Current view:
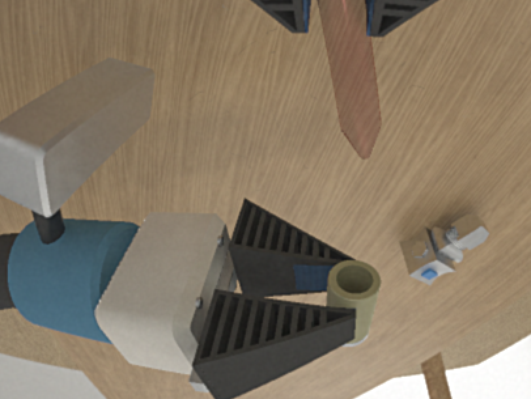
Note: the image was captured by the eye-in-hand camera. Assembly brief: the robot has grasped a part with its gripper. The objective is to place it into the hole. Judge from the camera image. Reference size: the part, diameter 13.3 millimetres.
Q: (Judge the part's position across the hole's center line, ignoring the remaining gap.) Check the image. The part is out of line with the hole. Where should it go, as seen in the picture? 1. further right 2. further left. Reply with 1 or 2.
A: 1

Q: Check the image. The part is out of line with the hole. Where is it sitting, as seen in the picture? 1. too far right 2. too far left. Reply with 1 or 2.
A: 2

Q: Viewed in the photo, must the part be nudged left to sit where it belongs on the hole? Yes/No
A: No

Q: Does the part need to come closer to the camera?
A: Yes.

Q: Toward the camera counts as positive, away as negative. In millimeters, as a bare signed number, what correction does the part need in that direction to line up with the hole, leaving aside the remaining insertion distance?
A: 13.0

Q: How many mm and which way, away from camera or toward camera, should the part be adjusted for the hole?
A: 13.0 mm toward the camera.

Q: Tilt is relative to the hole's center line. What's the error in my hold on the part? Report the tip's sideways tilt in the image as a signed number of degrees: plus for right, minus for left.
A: 11°

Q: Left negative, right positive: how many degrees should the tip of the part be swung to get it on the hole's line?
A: -11°

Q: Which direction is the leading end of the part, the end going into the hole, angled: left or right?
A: right
